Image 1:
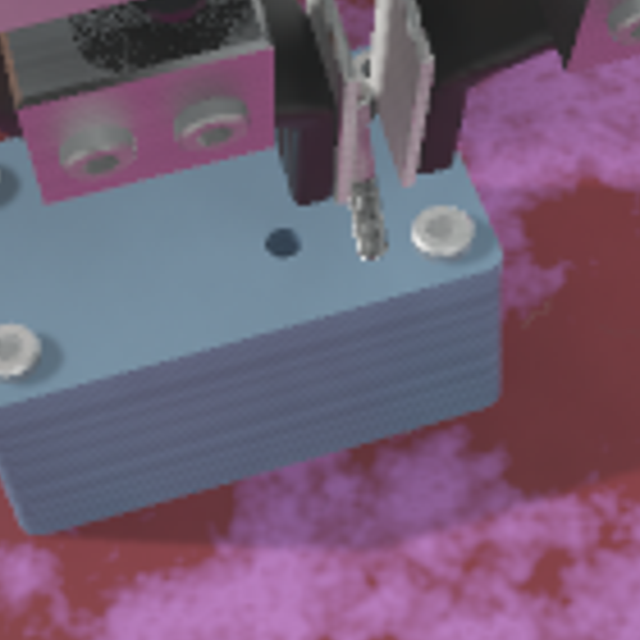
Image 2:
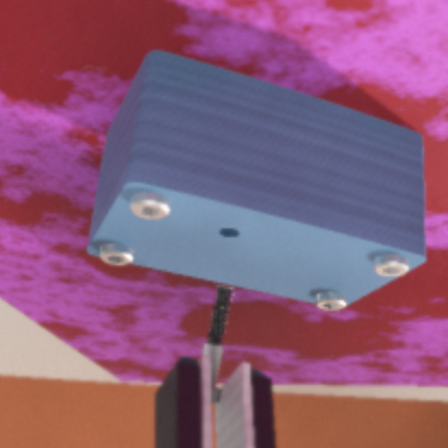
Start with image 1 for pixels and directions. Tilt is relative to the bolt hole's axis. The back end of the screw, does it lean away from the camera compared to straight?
Yes
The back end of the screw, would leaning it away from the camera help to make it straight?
No
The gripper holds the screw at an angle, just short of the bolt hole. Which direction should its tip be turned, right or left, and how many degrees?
Left, 3.6 degrees
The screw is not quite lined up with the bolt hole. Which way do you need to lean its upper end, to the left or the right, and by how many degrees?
To the right, 3.6°
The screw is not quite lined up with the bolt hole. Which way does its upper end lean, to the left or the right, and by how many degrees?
To the left, 3.6°
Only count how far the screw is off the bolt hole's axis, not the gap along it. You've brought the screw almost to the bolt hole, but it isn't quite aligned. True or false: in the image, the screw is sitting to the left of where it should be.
False
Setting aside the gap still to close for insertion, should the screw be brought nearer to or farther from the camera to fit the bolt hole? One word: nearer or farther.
farther
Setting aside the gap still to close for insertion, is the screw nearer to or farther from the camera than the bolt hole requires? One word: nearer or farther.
nearer
